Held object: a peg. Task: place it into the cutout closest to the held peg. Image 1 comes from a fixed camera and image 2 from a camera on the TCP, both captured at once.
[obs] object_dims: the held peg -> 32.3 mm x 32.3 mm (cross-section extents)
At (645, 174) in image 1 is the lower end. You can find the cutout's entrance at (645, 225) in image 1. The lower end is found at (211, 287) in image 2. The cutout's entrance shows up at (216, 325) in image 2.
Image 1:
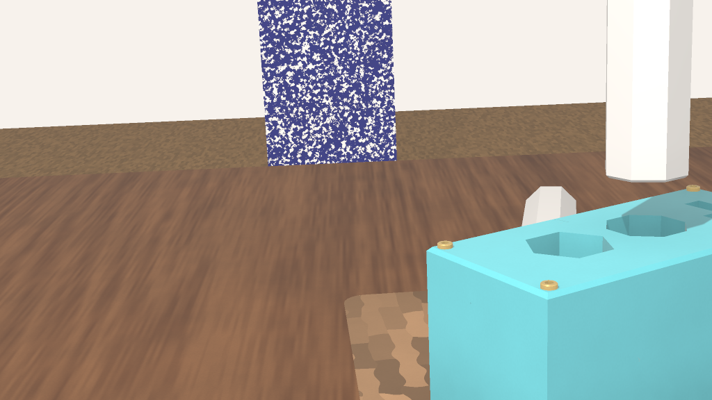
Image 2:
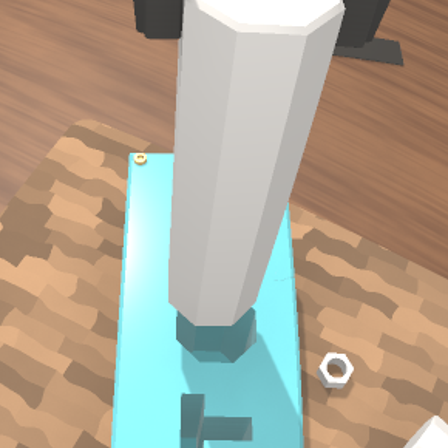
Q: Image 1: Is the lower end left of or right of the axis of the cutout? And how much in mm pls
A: Left, 1 mm
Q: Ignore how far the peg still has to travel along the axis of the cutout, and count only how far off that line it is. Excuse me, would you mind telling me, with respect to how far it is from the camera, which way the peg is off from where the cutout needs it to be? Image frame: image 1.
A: Too near the camera
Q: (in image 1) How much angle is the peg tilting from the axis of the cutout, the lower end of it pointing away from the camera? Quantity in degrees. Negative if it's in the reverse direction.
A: -1
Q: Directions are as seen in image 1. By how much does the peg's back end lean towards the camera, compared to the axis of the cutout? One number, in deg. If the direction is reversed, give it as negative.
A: -1
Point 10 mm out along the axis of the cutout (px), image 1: (646, 202)
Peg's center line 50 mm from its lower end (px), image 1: (648, 52)
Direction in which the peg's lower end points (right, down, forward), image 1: [0.04, 0.97, 0.23]
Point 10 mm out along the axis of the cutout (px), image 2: (218, 314)
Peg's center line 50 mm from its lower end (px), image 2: (224, 214)
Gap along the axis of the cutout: 23 mm
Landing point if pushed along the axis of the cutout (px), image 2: (207, 314)
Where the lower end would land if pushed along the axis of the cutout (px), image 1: (644, 229)
